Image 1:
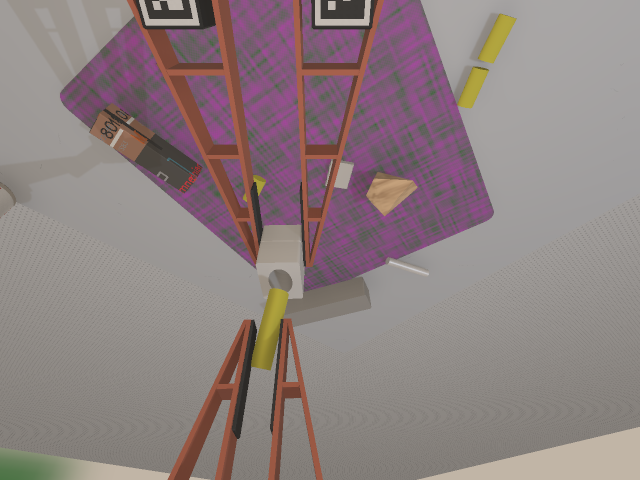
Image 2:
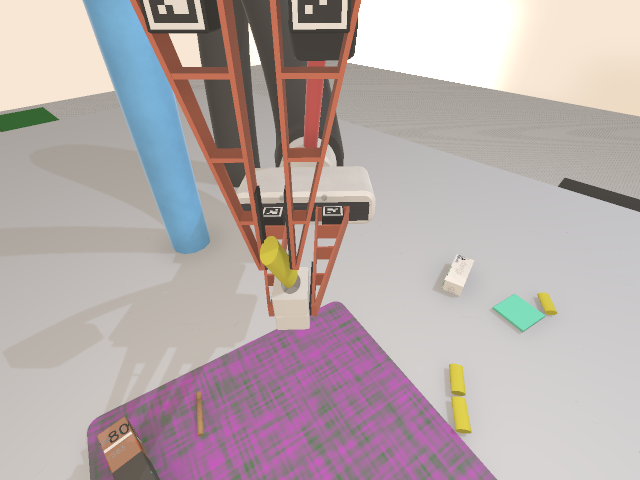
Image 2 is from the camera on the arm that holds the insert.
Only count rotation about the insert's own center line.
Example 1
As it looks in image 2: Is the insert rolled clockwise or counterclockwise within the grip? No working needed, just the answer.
clockwise
